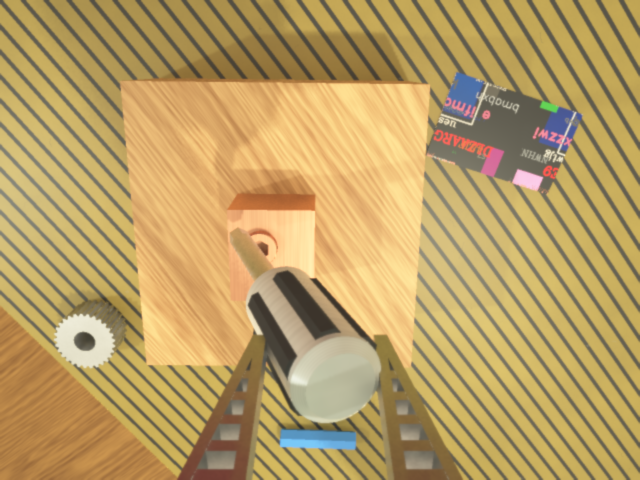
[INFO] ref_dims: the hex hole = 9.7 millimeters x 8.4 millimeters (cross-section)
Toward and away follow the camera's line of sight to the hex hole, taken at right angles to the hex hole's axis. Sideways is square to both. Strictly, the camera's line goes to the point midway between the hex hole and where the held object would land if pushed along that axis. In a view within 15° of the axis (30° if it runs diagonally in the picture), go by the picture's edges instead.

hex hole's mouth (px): x=259, y=249
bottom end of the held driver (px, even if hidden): x=238, y=236
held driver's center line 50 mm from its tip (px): x=265, y=276
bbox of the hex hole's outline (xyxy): [250, 240, 268, 258]
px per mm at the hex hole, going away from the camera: 2.0
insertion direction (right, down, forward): [0.00, -0.30, 0.95]
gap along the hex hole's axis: 12.1 mm
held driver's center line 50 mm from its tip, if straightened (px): x=218, y=277
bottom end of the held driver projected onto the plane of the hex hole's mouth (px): x=241, y=228
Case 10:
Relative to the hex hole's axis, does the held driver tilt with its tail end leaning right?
yes
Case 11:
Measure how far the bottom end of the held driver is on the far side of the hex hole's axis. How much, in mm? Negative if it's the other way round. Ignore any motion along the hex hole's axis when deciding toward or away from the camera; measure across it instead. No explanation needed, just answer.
-6.4
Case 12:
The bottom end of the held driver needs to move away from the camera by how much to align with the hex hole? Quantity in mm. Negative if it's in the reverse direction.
+6.4
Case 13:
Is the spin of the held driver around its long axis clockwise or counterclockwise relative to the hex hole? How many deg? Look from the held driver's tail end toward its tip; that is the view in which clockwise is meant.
counterclockwise, 0.6°
